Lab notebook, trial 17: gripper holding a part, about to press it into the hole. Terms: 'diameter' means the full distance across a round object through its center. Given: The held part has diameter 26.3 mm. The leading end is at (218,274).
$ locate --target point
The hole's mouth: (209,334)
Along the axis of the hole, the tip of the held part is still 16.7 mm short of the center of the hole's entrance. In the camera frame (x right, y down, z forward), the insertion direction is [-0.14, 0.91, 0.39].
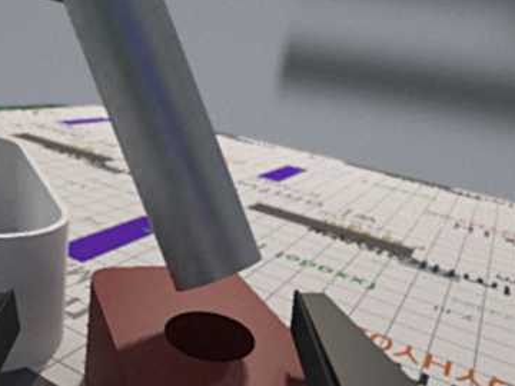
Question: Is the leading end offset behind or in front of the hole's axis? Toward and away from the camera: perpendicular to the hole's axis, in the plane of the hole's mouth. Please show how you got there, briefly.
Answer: Leading end at (218,274), hole at (209,334)
Gap along the axis ≈ 16.7 mm
Pushed straight in, it lands at (209,324)
Its miss has a component of 10.5 px away from the viewer
Scale that way ≈ 1.78 px/mm
Offset = 10.5 / 1.78 = 5.9 mm
Answer: behind
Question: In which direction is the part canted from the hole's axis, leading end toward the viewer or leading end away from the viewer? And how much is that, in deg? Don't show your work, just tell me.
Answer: toward, 17°
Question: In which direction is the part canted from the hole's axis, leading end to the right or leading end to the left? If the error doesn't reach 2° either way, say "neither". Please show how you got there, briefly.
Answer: Leading end at (218,274)
50 mm back along its center line: (155,108)
If it were straight, that would be at (251,93)
The difference has a component of 97.0 px to the left
At about 3.78 px/mm, that's 97.0 / 3.78 = 25.7 mm
Its top leans asin(25.7 / 50) = 31° that way, so its leading end points to the right
Answer: right
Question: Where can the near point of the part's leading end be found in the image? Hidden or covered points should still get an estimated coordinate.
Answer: (210,283)
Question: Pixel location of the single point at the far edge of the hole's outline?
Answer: (213,312)
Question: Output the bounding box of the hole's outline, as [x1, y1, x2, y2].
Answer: [164, 311, 255, 362]
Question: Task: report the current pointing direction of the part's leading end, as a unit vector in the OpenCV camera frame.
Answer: [0.36, 0.93, 0.06]
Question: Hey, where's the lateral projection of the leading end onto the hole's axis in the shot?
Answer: (219,283)
